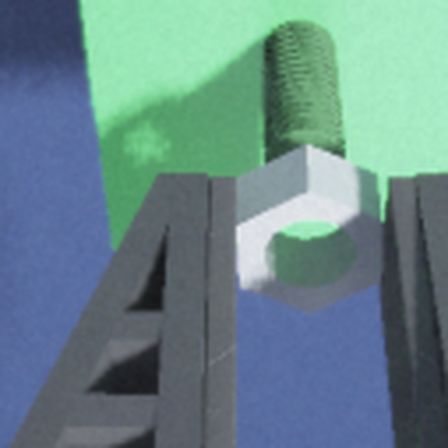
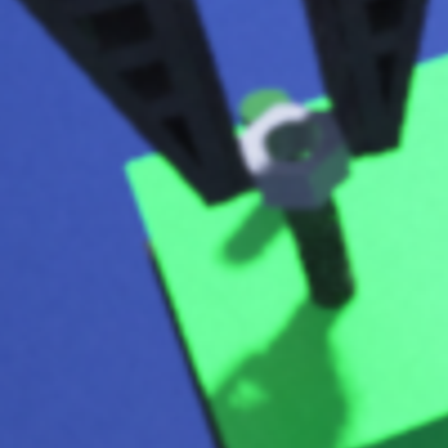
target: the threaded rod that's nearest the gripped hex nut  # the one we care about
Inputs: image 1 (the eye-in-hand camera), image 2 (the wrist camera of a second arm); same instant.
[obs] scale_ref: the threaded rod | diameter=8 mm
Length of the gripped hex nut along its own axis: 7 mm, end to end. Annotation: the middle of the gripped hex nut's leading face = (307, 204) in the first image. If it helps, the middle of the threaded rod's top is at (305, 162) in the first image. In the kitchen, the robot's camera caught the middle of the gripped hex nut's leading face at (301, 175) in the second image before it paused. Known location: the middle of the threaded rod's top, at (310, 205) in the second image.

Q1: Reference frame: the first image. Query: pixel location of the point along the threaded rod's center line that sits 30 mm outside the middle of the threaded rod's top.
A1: (317, 398)

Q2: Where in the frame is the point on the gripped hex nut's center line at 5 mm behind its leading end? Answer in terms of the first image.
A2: (309, 241)

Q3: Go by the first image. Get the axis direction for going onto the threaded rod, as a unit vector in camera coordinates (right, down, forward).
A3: [0.00, -0.55, 0.83]

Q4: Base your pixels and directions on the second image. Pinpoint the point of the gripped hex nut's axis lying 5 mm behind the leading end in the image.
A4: (294, 149)

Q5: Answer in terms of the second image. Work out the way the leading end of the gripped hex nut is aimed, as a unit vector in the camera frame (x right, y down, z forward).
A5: [0.05, 0.63, 0.77]

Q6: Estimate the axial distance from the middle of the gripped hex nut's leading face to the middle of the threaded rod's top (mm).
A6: 6

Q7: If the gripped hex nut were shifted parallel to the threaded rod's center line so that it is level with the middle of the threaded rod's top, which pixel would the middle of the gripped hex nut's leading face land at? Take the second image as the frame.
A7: (310, 205)

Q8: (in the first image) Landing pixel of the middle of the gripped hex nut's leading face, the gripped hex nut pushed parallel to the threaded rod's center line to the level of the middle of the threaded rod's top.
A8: (305, 162)

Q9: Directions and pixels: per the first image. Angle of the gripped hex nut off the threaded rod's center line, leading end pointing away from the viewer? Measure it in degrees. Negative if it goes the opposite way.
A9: 0

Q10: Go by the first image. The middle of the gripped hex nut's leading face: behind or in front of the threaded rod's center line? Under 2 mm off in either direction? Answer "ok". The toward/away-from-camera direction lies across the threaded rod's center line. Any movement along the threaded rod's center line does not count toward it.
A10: ok
